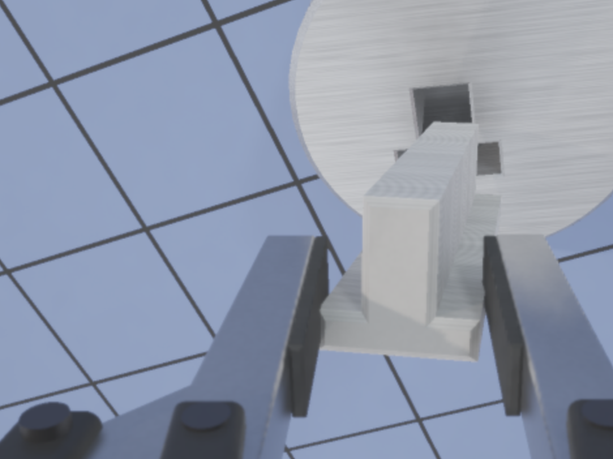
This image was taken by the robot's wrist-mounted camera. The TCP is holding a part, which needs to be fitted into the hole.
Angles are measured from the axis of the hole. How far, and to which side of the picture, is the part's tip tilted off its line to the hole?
5° to the right
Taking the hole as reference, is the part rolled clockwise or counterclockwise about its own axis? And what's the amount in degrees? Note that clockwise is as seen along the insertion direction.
Clockwise, 7°
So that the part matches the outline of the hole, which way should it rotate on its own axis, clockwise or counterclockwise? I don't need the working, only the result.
Counterclockwise
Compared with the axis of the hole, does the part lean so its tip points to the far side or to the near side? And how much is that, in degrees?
Far side, 20°
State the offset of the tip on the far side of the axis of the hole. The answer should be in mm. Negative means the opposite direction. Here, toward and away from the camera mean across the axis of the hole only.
1.8
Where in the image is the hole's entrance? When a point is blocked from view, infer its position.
x=445, y=135
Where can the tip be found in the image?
x=454, y=169
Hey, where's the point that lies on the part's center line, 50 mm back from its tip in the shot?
x=430, y=217
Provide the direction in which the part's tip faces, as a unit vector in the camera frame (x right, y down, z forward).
[0.14, -0.22, 0.97]
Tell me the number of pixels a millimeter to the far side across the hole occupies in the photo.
3.6
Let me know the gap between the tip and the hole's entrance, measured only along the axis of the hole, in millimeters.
13.9 mm
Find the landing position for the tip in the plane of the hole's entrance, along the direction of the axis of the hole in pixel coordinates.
x=455, y=141
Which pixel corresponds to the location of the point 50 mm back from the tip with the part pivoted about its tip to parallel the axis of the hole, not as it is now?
x=453, y=305
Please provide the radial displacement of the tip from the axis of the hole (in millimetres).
2.9 mm
